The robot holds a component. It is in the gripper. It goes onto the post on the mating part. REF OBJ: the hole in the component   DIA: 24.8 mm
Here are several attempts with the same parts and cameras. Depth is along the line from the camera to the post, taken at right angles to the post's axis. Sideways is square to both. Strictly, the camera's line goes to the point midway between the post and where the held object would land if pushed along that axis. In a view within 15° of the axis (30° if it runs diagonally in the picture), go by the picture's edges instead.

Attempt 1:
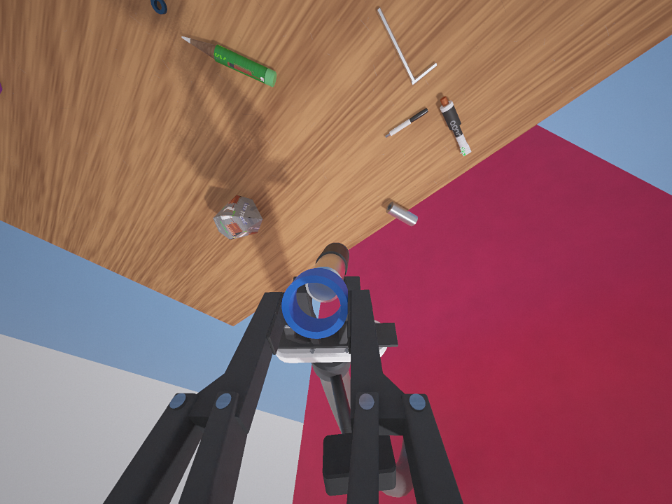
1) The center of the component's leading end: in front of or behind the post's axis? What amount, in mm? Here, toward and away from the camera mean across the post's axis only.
0 mm
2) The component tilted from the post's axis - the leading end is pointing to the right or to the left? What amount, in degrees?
0 deg
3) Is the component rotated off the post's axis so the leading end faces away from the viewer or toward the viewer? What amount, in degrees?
0 deg
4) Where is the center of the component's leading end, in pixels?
[319, 296]
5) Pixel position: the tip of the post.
[323, 285]
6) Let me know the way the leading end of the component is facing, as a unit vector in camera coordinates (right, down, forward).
[0.06, -0.17, 0.98]

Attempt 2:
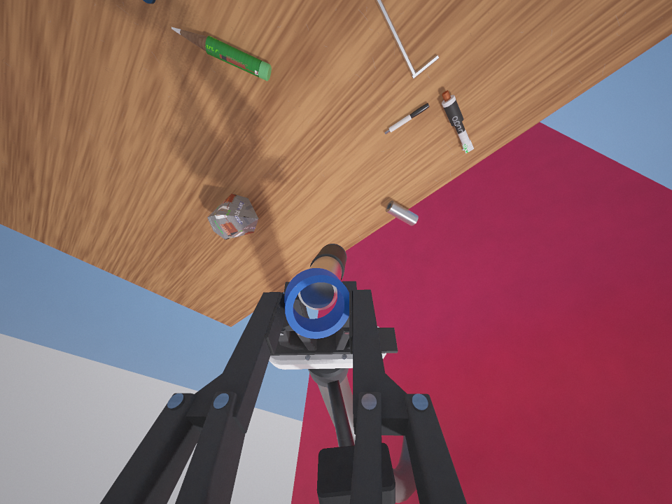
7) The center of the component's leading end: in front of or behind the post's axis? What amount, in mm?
0 mm
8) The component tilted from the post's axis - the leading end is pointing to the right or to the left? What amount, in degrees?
left, 16 deg
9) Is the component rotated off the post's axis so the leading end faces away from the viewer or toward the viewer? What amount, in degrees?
away, 8 deg
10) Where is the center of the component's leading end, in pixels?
[315, 296]
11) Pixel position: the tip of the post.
[317, 292]
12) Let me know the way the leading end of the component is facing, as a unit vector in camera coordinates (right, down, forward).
[-0.25, -0.16, 0.96]

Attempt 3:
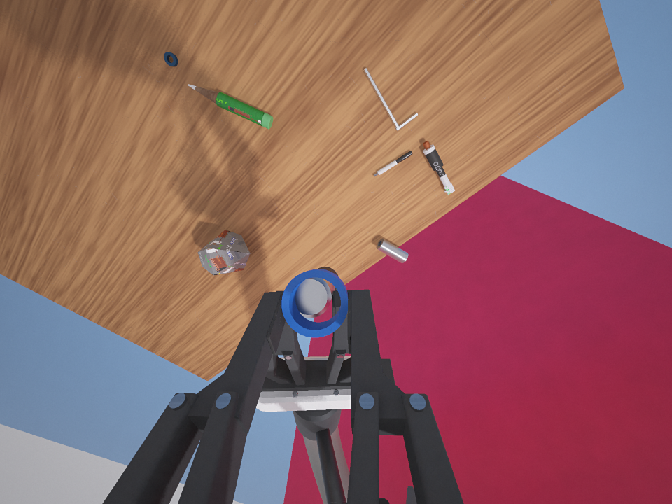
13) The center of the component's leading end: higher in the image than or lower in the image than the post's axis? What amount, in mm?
lower, 1 mm
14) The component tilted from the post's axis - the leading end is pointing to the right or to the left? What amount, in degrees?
0 deg
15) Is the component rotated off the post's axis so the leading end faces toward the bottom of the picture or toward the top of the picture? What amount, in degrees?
0 deg
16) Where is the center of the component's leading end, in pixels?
[318, 298]
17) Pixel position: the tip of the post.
[309, 297]
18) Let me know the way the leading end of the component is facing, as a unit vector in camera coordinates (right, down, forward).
[0.02, 0.04, 1.00]

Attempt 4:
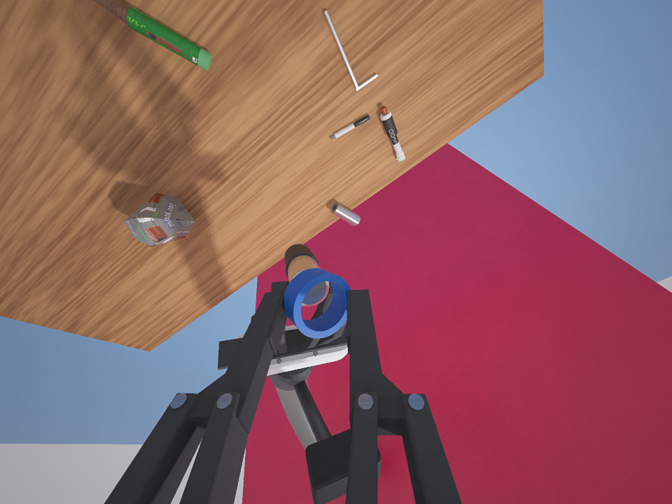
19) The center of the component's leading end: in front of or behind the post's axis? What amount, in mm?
0 mm
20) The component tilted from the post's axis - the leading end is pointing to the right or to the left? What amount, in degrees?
left, 17 deg
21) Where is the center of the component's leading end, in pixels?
[312, 297]
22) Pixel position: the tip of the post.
[310, 288]
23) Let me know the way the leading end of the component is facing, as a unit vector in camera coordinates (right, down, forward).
[-0.52, -0.14, 0.84]

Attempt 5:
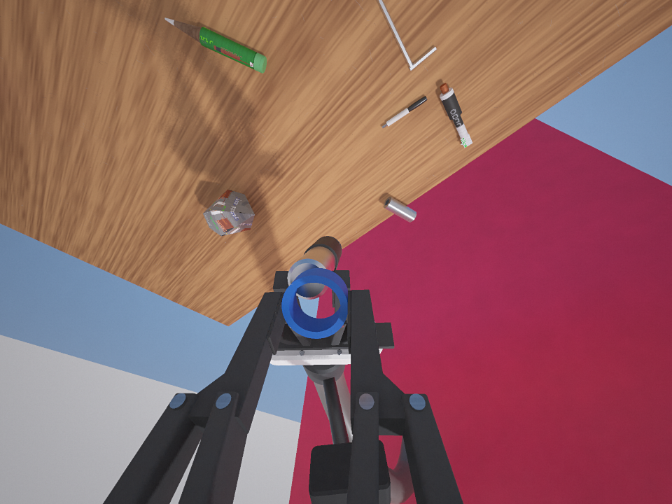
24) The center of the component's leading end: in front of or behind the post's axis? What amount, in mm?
behind, 4 mm
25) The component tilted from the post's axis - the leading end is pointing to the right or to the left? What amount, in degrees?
0 deg
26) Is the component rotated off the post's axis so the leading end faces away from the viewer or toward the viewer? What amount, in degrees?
0 deg
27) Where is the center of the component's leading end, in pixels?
[319, 296]
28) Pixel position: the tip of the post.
[307, 280]
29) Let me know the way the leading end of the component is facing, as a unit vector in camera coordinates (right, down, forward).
[0.06, -0.17, 0.98]

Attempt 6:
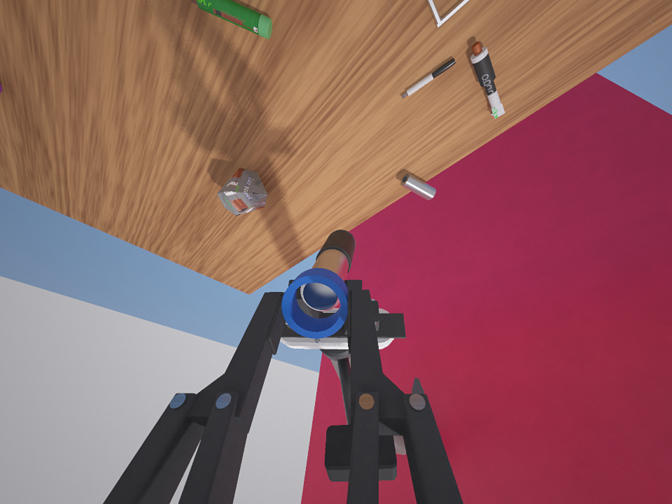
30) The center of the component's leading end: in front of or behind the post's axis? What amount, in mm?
0 mm
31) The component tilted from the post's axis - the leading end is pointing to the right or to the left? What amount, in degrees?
0 deg
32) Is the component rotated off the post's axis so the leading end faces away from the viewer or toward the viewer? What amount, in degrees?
away, 9 deg
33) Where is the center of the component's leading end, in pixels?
[319, 296]
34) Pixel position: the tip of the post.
[320, 294]
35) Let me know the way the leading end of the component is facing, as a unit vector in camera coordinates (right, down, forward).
[0.06, -0.17, 0.98]

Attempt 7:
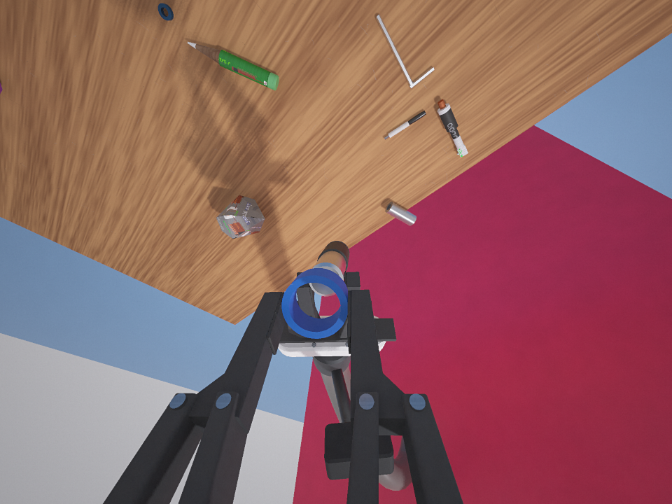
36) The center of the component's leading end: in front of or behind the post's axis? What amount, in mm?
0 mm
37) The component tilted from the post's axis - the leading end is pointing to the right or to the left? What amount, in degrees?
0 deg
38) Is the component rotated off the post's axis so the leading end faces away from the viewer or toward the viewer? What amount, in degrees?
0 deg
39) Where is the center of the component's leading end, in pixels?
[319, 296]
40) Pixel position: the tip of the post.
[325, 280]
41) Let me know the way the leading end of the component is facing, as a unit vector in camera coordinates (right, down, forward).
[0.06, -0.17, 0.98]

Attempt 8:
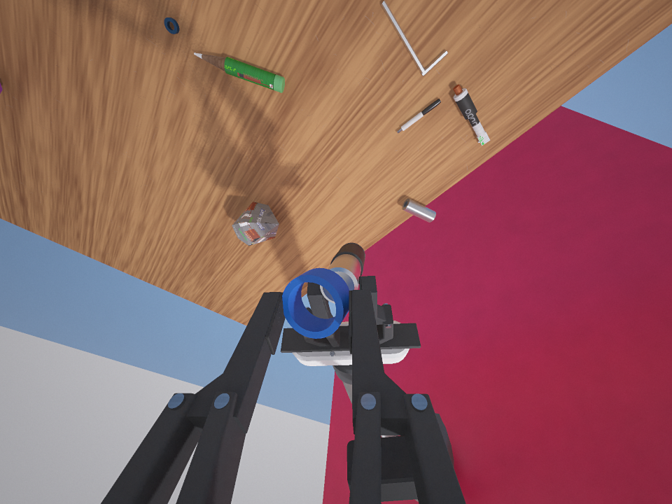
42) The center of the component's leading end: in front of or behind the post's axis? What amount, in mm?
behind, 3 mm
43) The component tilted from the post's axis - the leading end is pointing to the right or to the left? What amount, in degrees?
right, 9 deg
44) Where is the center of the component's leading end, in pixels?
[322, 296]
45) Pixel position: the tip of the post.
[338, 287]
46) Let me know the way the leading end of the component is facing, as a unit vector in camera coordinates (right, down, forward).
[0.29, -0.16, 0.94]
